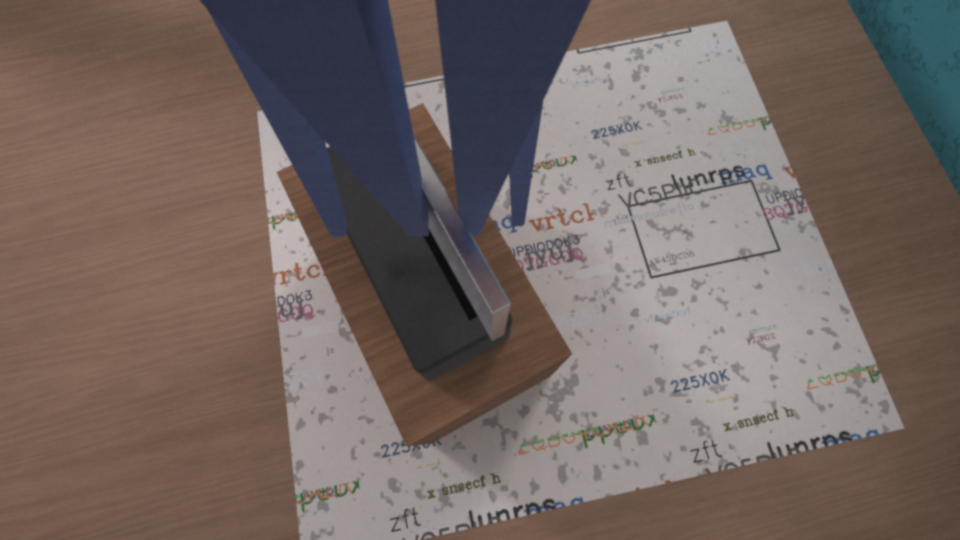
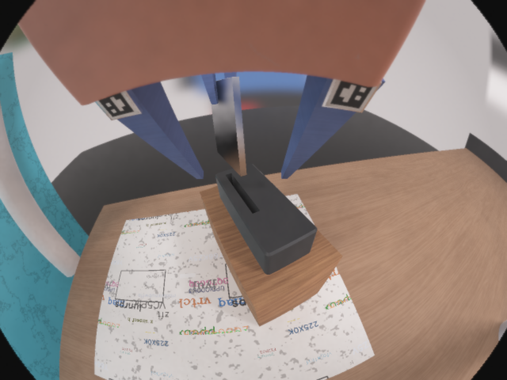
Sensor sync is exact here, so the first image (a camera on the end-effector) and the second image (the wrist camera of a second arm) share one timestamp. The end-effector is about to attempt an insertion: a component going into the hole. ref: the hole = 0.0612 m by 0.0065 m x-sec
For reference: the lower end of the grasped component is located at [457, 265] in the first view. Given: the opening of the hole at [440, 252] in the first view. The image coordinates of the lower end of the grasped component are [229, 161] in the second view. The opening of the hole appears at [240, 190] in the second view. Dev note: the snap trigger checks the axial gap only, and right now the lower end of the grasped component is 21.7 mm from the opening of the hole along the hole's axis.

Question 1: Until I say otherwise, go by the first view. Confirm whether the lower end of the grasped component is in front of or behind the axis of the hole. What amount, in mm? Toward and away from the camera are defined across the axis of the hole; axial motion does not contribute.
in front, 14.3 mm

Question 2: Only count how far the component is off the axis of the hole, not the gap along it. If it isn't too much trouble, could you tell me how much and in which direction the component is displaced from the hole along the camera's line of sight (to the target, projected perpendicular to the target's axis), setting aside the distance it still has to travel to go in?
14.3 mm toward the camera

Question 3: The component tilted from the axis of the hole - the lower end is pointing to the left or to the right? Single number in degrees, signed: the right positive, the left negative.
1

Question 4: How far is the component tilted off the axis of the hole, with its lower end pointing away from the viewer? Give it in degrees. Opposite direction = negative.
5

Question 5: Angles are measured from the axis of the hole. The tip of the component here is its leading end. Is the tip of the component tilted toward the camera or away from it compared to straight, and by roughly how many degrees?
Away from the camera, 5°

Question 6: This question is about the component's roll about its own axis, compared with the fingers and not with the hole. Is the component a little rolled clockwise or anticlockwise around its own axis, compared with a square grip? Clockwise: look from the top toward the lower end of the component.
anticlockwise

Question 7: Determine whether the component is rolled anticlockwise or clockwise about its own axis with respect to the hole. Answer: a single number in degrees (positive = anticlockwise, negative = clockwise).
1
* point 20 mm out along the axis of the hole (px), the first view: [436, 234]
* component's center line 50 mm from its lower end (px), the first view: [445, 223]
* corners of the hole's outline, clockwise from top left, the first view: [400, 195], [414, 188], [484, 313], [469, 321]
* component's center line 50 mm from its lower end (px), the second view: [223, 104]
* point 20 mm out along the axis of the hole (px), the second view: [237, 171]
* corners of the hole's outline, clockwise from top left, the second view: [225, 174], [231, 173], [260, 210], [252, 213]
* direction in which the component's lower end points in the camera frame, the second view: [0.05, 0.83, 0.55]
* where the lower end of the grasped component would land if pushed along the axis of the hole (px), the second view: [232, 182]
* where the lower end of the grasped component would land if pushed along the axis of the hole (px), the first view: [460, 282]
